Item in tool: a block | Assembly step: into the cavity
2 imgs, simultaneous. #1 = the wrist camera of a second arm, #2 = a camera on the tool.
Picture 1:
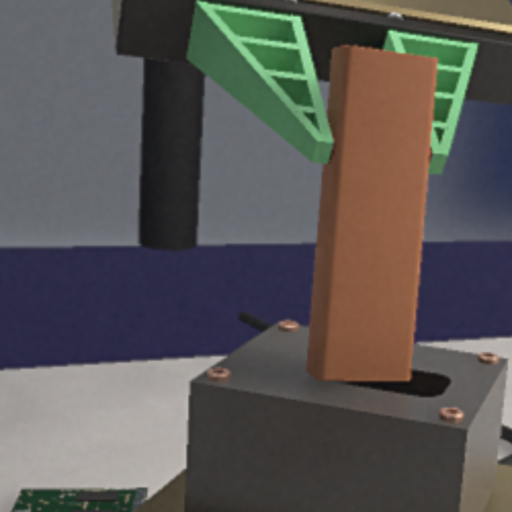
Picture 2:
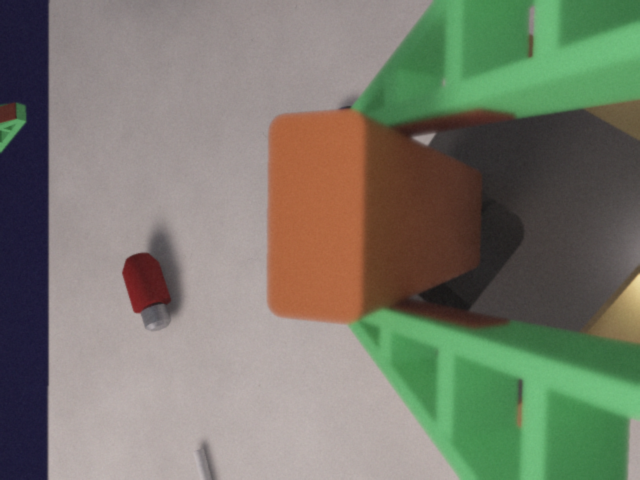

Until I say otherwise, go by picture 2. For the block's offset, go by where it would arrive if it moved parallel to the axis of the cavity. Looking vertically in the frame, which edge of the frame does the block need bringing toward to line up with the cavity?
The bottom edge

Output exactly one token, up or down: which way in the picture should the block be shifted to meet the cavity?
down

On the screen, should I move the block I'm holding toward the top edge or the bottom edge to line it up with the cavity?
bottom

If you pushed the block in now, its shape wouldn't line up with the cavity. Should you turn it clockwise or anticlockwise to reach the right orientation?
Turn it clockwise.

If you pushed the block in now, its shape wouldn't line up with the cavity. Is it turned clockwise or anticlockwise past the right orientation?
It's turned anticlockwise past it.

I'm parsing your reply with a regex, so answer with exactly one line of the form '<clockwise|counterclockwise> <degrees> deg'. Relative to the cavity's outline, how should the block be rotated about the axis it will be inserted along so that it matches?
clockwise 35 deg

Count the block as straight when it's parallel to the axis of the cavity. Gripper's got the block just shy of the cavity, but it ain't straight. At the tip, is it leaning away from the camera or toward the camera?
Away

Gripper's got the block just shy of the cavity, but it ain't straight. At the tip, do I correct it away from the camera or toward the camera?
Toward

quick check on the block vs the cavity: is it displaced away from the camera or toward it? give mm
away from the camera, 2.5 mm

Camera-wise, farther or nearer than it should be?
Farther

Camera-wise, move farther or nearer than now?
Nearer

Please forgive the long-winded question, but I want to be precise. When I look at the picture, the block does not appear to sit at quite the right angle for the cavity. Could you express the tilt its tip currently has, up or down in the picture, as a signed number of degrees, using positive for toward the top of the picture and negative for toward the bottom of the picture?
+3°
